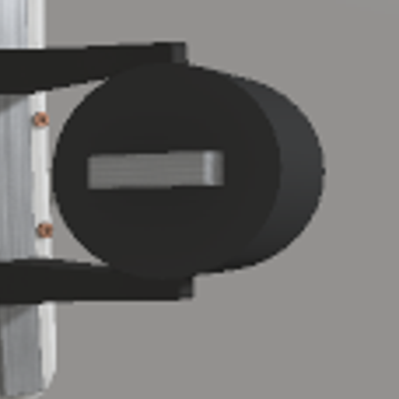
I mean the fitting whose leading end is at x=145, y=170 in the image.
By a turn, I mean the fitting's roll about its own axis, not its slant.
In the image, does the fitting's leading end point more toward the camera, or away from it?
Toward
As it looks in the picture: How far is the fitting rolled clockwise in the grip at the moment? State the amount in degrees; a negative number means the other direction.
0
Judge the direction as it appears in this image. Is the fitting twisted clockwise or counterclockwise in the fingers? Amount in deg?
0 degrees
